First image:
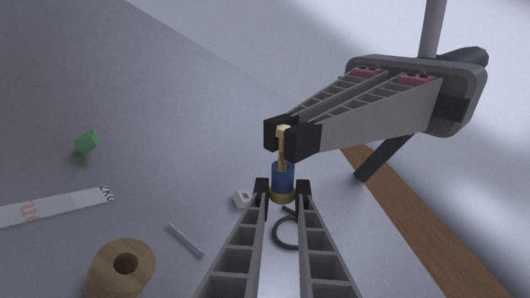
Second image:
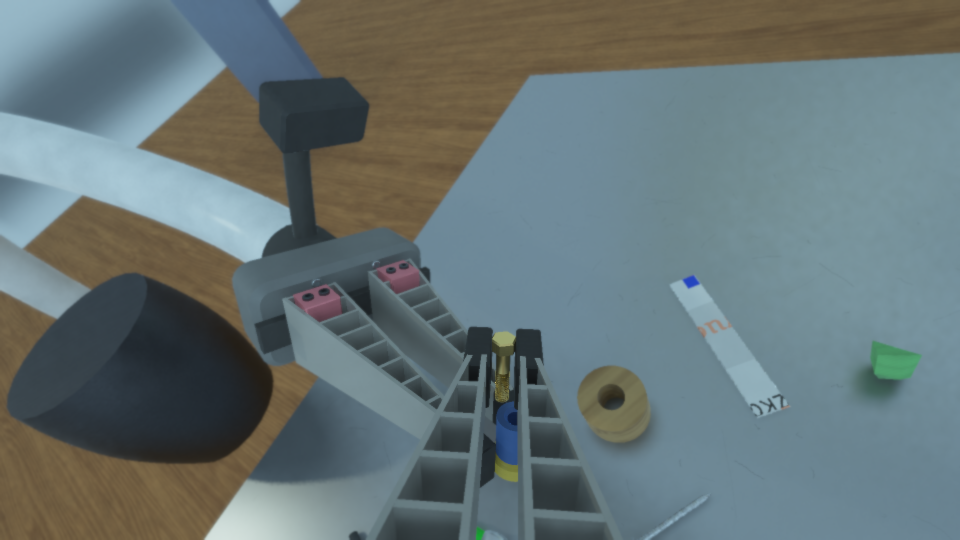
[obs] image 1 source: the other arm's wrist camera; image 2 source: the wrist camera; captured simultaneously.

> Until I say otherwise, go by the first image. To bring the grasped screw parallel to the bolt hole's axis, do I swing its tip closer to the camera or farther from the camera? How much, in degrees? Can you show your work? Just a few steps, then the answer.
If it were straight, the grasped screw would be seen about 58° from end-on
It's seen about 57° from end-on
Its tail end leans 58 - 57 = 1° closer to the camera, so its tip points farther from the camera
Answer: Closer, 1°
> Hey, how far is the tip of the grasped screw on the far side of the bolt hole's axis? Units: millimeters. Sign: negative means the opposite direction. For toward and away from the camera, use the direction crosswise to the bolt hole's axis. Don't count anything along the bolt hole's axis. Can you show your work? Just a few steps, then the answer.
The first image: tip at (282, 169), bolt hole at (283, 165)
The second image: tip at (501, 397), bolt hole at (516, 415)
Let g be the gap along the axis, d the offset away from the first image's camera, and s the offset to the right in the first image
s ≈ -0.4 mm
In the first image it looks -2.3 mm out along the axis: 0.85 g + 0.52 d = -2.3
In the second image it looks 5.6 mm out along the axis: 0.71 g - 0.48 d - 0.52 s = 5.6
Solving: g = 2.2 mm, d = -8.0 mm
Answer: -8.0
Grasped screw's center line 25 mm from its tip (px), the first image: (283, 128)
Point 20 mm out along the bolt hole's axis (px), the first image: (284, 134)
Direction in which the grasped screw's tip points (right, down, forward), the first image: [0.01, 0.88, 0.47]
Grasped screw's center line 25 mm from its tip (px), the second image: (503, 339)
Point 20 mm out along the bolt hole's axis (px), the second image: (519, 369)
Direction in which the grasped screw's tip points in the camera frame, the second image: [0.00, 0.89, 0.45]
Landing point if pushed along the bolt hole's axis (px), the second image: (501, 402)
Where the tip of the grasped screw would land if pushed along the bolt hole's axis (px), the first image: (282, 173)
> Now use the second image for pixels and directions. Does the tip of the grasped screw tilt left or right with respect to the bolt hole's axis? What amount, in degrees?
0°
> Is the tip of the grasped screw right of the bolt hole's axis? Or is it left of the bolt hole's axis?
Left
